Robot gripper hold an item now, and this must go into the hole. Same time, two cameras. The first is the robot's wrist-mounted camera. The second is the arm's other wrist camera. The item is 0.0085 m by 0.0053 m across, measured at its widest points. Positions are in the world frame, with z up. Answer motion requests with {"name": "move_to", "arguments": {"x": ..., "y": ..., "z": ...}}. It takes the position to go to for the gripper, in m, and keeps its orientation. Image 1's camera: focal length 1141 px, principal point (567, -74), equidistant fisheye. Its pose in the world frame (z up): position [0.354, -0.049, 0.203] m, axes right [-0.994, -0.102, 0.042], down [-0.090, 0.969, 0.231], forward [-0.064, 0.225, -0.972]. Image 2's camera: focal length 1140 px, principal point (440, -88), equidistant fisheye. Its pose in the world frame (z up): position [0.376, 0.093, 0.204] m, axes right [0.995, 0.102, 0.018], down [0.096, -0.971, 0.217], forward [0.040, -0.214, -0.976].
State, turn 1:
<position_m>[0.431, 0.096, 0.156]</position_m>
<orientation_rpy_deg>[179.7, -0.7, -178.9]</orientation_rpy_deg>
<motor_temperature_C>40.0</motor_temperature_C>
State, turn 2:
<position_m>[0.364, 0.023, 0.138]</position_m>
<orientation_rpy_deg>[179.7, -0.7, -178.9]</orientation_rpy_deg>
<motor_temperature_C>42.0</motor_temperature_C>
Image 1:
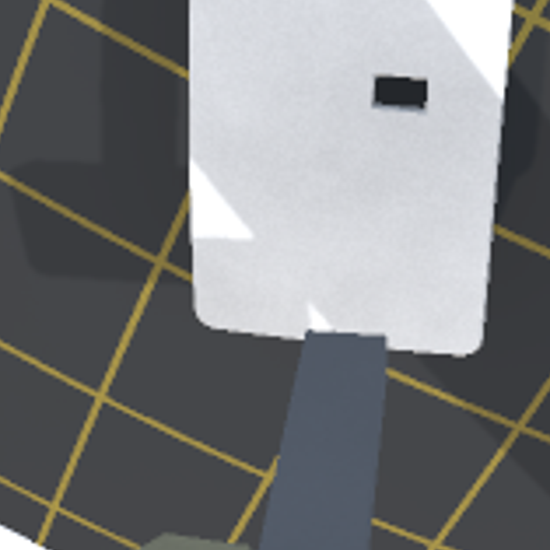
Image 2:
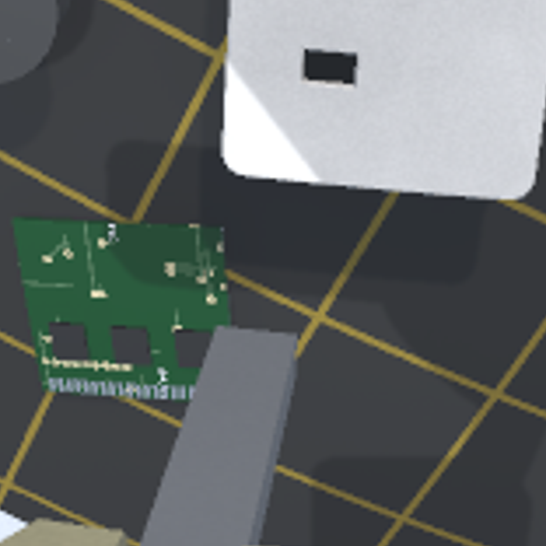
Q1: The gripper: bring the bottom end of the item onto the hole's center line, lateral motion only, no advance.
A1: {"name": "move_to", "arguments": {"x": 0.366, "y": 0.025, "z": 0.138}}
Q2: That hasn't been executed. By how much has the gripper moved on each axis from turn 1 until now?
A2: [-0.067, -0.073, -0.018]
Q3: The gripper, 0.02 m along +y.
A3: {"name": "move_to", "arguments": {"x": 0.364, "y": 0.043, "z": 0.138}}
